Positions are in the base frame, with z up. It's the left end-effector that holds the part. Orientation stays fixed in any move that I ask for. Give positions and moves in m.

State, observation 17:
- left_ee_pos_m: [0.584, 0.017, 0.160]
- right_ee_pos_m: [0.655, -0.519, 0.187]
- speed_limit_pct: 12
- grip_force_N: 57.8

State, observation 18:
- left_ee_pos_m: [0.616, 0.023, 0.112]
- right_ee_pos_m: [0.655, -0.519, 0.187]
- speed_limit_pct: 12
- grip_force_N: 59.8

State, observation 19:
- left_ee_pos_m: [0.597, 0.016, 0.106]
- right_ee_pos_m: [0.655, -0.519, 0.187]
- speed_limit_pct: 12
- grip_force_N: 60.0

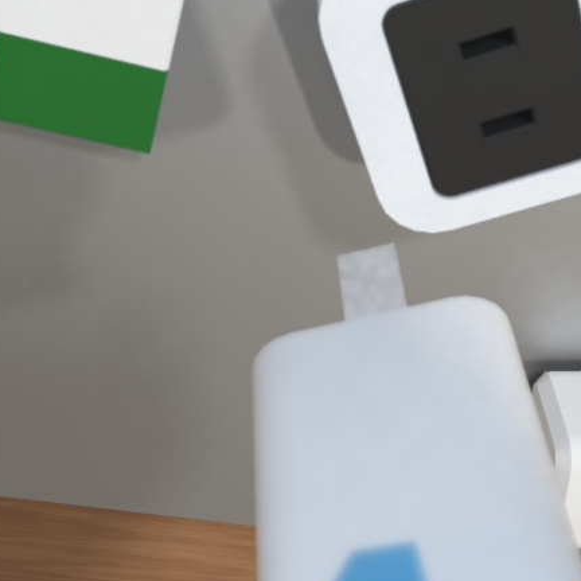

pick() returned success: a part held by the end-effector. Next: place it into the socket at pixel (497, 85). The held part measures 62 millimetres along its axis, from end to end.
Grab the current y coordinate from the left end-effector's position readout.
0.016

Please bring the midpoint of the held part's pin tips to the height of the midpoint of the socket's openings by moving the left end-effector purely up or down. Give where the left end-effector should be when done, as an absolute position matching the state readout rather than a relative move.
[0.597, 0.016, 0.068]
